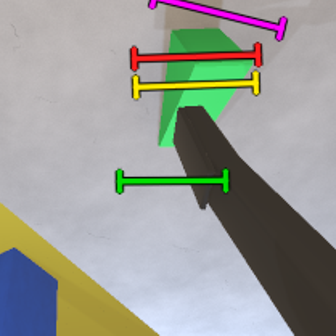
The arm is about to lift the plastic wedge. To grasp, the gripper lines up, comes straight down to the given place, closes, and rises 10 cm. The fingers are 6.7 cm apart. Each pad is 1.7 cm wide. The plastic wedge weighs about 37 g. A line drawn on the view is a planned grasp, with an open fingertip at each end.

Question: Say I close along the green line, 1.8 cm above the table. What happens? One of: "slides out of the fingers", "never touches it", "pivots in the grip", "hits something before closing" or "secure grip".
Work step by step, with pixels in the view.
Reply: Open fingertips: (119, 181) and (225, 180)
Way in: clear.
Between the pads: nothing. They close 4.3 cm to the side of it.
Answer: never touches it
